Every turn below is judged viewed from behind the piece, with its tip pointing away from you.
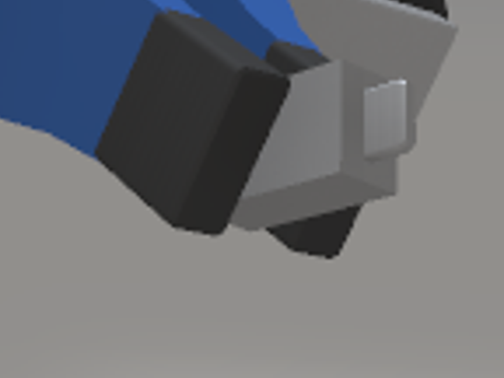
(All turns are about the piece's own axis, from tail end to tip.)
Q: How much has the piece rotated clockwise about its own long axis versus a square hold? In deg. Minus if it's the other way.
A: -7.1

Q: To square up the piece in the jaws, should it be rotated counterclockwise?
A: No
